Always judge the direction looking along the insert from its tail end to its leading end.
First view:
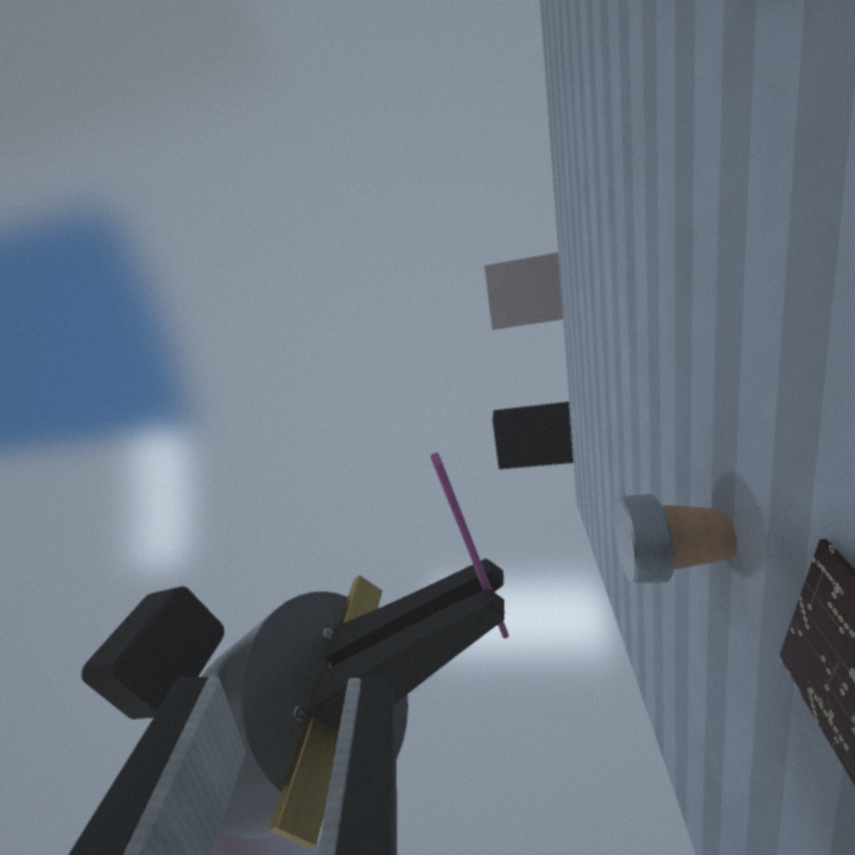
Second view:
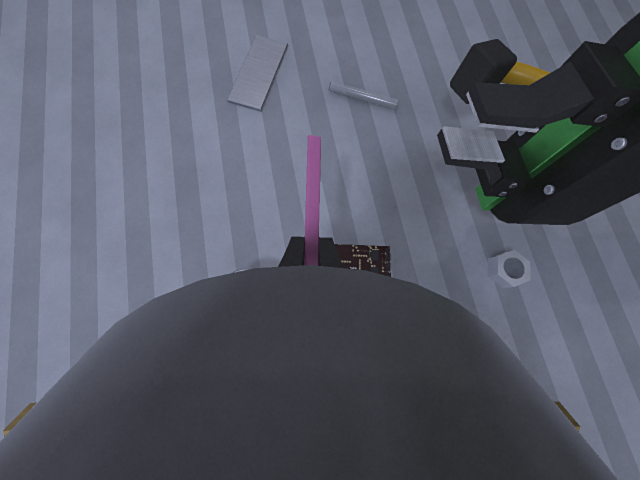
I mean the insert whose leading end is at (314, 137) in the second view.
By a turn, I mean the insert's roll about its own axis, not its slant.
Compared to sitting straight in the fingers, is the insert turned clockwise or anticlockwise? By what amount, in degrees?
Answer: 18° clockwise

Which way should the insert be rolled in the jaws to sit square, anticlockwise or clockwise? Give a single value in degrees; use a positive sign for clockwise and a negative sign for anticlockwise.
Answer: -18
